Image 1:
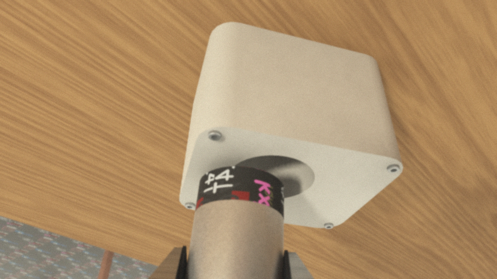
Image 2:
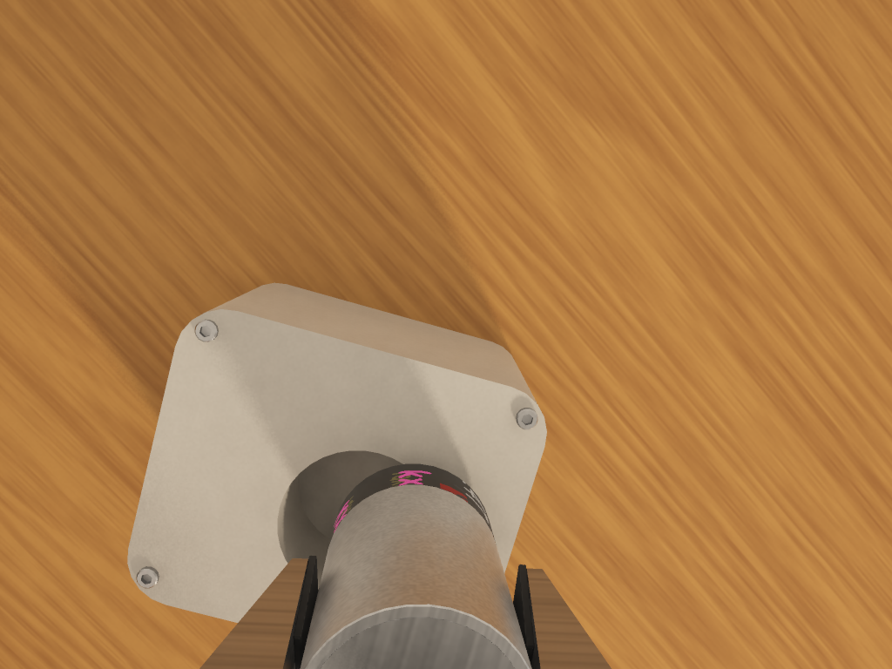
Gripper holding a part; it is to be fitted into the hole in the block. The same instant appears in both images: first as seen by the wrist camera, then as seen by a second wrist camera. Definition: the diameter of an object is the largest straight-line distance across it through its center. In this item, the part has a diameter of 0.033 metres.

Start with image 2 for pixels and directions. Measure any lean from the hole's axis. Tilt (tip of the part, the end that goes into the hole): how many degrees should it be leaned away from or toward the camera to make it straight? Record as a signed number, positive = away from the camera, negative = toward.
-2°
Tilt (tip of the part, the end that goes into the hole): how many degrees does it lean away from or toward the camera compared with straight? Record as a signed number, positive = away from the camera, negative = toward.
2°
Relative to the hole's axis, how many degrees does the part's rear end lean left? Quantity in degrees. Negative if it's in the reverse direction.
-2
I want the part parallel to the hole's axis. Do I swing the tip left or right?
Right
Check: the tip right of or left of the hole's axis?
Right
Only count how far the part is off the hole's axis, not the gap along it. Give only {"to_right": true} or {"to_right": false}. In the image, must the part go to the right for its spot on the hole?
{"to_right": false}
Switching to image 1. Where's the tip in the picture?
(241, 187)
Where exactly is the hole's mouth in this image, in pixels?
(271, 179)
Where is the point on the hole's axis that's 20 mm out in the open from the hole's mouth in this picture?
(271, 226)
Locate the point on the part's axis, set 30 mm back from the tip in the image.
(235, 264)
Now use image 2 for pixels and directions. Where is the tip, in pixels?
(412, 539)
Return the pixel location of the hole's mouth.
(358, 528)
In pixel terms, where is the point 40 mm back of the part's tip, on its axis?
(414, 640)
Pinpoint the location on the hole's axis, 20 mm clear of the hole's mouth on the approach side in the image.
(348, 570)
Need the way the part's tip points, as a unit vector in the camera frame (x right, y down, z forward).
[-0.05, -0.15, 0.99]
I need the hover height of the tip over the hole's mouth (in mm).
4.3 mm
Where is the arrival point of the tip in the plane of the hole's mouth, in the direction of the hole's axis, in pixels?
(412, 531)
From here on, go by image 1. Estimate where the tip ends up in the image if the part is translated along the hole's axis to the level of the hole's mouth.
(242, 177)
